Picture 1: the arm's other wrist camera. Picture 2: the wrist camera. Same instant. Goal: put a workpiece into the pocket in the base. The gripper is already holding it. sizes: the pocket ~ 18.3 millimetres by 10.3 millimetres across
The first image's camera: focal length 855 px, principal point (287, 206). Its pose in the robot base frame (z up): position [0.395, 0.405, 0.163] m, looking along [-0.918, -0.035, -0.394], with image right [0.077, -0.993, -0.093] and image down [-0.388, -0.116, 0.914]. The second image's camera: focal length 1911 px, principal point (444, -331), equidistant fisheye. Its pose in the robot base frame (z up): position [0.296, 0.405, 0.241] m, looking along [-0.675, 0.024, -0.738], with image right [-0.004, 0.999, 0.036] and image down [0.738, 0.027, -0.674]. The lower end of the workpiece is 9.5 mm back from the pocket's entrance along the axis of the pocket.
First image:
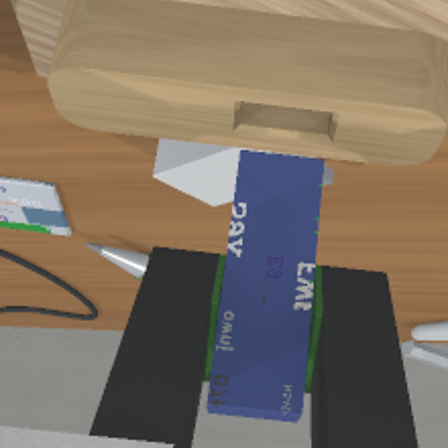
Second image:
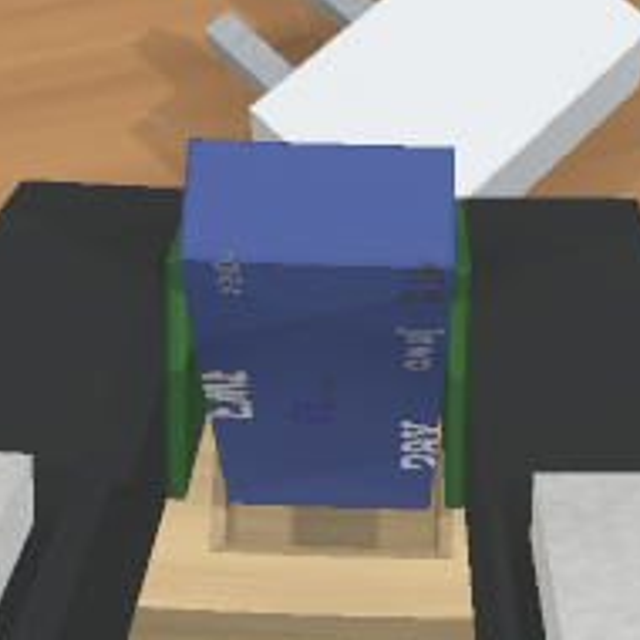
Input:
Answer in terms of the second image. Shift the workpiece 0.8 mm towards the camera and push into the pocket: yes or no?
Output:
No. That move goes the wrong way. Shift the workpiece 0.8 mm away from the camera. Then guide it straight in.
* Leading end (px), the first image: (281, 163)
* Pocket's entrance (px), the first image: (285, 122)
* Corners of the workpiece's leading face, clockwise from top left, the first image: (240, 148), (324, 158), (319, 176), (239, 167)
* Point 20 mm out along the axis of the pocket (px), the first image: (275, 213)
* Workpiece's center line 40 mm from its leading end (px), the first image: (258, 364)
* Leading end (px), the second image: (330, 462)
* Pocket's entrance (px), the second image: (332, 487)
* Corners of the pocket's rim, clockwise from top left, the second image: (229, 428), (440, 435), (439, 546), (223, 539)
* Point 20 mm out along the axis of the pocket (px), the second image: (328, 409)
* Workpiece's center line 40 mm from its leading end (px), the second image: (321, 262)
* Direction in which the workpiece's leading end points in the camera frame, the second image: [-0.04, 0.67, 0.74]
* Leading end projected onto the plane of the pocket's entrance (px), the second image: (332, 496)
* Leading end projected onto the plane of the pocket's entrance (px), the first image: (285, 120)
